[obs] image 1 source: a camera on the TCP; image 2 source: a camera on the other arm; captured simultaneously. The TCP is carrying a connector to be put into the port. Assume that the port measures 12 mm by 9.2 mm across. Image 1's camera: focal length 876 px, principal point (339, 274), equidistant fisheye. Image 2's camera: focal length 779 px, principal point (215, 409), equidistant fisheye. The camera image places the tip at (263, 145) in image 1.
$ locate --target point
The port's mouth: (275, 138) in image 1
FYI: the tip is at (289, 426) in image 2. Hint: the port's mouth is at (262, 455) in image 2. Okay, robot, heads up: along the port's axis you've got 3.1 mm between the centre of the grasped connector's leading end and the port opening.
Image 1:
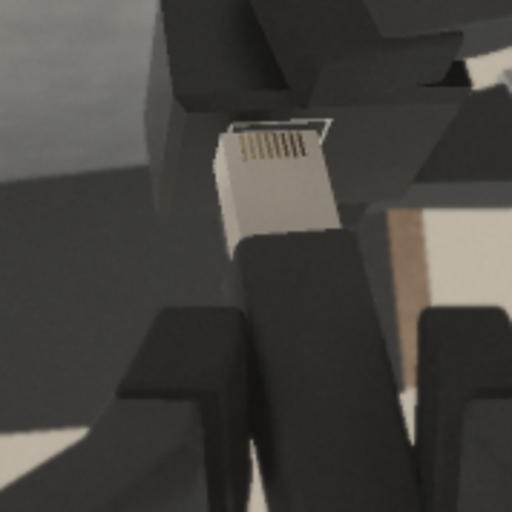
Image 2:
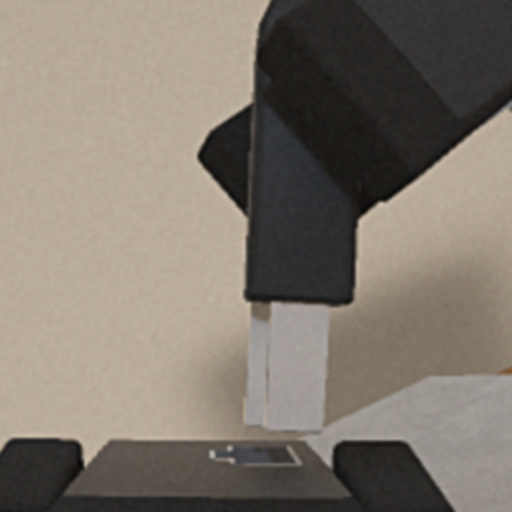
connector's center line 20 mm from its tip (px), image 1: (296, 296)
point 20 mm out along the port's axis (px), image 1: (306, 283)
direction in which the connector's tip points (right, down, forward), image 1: [-0.22, -0.89, 0.40]
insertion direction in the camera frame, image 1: [-0.21, -0.91, 0.36]
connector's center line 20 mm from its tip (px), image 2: (297, 262)
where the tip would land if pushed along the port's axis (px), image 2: (288, 451)
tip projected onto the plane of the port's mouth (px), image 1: (259, 124)
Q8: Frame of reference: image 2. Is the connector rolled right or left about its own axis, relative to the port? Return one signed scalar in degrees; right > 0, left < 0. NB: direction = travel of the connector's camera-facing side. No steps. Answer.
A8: -0.7
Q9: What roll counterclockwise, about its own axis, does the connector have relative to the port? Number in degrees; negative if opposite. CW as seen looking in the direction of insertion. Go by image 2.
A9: -0.7
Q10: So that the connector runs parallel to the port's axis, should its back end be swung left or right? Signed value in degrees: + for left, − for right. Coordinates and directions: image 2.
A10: 2.3
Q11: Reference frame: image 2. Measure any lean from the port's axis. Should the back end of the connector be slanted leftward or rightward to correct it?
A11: It should be slanted leftward.
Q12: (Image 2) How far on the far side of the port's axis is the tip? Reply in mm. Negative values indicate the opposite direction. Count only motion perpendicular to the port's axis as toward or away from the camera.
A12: 3.0
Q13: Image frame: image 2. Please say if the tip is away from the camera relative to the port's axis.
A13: yes
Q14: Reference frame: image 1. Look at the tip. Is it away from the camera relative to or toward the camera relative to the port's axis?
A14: toward
